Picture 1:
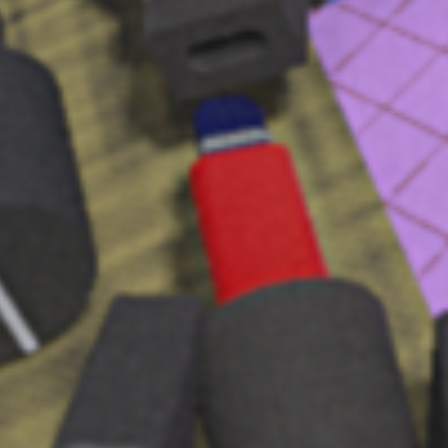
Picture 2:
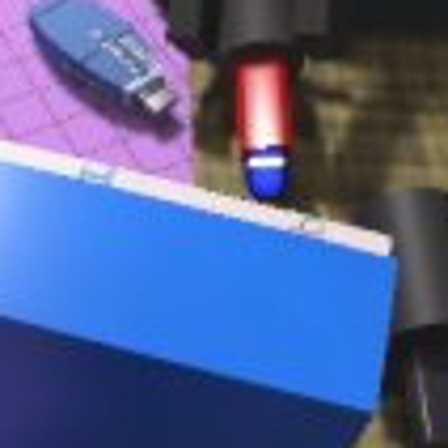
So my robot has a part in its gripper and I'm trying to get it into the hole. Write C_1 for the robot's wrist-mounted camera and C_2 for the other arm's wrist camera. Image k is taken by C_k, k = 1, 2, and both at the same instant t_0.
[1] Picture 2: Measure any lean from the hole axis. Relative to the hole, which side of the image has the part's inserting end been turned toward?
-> Right
